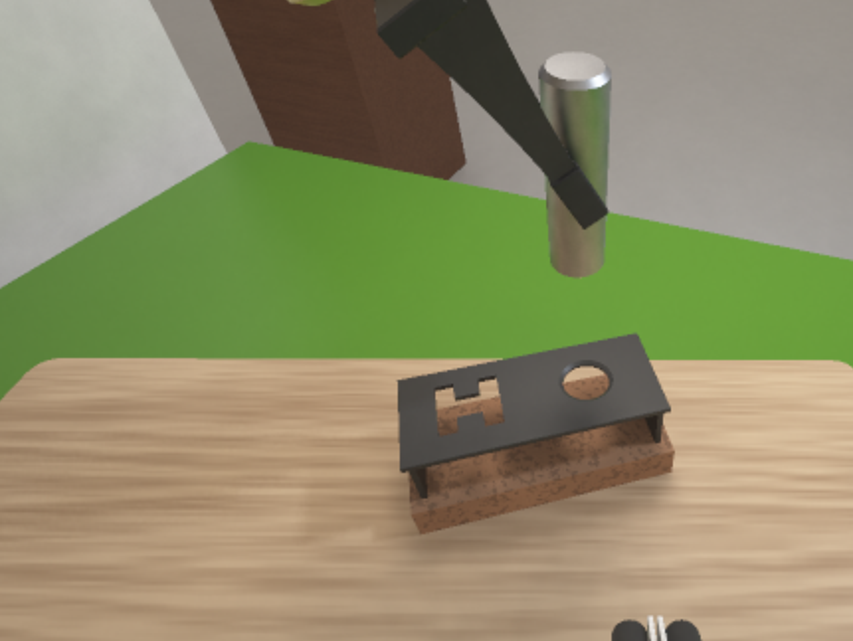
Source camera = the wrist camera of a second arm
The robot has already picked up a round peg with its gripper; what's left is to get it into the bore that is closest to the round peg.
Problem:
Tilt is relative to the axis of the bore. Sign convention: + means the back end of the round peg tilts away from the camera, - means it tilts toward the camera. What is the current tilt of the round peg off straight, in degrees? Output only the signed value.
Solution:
-5
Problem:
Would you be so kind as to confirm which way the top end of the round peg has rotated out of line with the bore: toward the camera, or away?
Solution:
Toward
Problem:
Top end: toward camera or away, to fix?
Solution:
away
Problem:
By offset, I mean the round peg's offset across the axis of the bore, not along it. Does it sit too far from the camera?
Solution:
Yes.
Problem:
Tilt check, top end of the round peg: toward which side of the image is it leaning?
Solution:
Right
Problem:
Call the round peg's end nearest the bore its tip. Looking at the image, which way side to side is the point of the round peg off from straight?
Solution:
Left
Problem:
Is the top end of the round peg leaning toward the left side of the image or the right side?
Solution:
Right side
